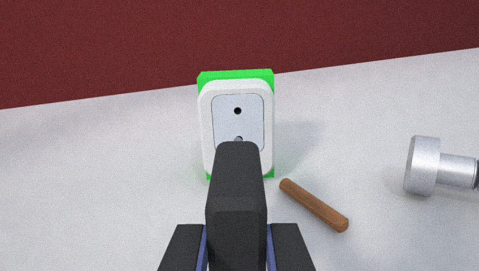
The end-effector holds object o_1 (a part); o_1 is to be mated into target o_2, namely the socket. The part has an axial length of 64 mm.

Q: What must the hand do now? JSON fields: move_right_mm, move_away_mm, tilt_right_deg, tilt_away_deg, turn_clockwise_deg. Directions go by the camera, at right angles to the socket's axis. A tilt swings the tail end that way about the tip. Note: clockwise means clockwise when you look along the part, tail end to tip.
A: {"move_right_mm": -0.2, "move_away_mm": -2.9, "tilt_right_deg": 0, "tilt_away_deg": 0, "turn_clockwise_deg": -2}
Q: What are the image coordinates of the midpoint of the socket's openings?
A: x=238, y=125
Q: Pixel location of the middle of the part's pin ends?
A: x=238, y=158
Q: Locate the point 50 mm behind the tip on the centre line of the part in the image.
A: x=237, y=220
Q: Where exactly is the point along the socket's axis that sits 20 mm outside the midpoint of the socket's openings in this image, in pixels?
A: x=238, y=137
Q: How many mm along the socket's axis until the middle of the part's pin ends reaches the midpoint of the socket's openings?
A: 40.6 mm
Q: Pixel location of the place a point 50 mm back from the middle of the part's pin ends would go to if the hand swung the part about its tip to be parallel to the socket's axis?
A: x=237, y=220
